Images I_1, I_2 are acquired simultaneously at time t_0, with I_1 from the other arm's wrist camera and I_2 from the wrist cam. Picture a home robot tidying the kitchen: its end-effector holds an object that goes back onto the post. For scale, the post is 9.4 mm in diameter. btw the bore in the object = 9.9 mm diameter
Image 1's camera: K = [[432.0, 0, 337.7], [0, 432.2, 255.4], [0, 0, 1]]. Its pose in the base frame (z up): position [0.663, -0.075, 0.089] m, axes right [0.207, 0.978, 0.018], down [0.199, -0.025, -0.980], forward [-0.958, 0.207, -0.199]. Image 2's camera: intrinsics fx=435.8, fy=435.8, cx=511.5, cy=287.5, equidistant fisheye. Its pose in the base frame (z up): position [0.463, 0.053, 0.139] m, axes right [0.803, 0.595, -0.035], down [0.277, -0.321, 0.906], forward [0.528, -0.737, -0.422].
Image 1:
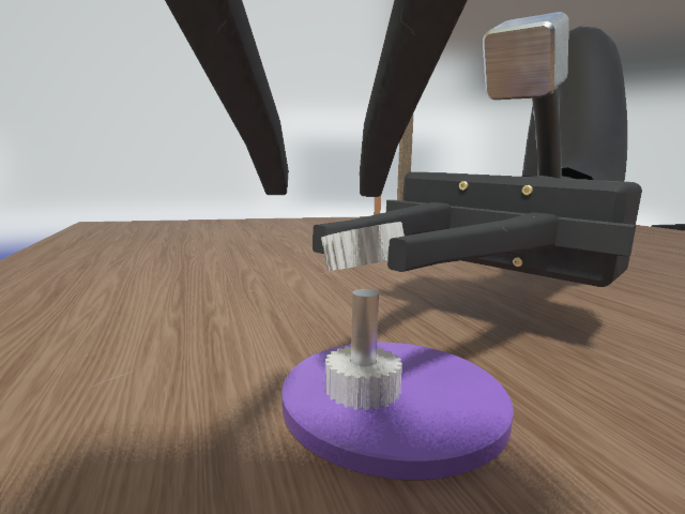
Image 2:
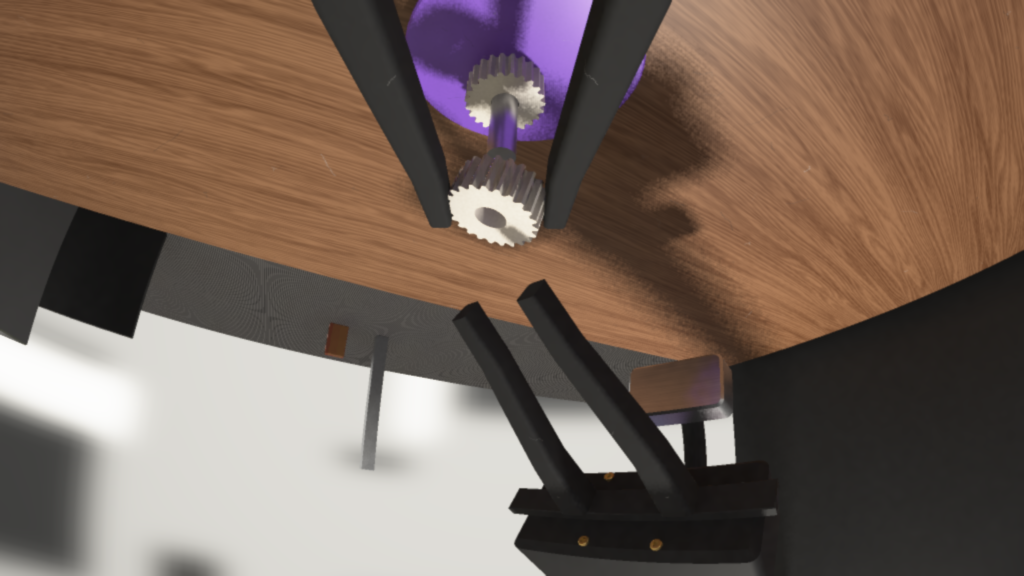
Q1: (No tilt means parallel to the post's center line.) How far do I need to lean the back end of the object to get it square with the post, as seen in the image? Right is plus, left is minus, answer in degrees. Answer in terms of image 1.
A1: 12.5°
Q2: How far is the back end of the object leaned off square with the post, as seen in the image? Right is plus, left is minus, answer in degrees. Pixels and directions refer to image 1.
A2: -12.5°
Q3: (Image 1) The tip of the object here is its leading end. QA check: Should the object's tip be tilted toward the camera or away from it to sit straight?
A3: The tip should be tilted 10.3° away from the camera.
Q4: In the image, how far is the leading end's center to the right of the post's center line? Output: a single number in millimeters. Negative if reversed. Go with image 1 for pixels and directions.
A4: 0.3
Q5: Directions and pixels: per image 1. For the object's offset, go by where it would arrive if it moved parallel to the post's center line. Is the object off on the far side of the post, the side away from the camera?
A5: No
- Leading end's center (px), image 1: [367, 263]
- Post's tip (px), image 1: [365, 292]
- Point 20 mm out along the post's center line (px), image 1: [367, 237]
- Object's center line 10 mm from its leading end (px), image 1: [362, 234]
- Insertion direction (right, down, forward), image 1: [-0.02, 0.98, 0.20]
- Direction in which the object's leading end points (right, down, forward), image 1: [0.19, 0.98, 0.01]
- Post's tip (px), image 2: [501, 157]
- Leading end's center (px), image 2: [503, 187]
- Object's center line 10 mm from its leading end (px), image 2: [492, 213]
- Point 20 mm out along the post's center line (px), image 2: [497, 208]
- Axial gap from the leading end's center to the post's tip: 11.3 mm
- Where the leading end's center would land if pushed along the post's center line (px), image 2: [505, 159]
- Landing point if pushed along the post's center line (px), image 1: [366, 294]
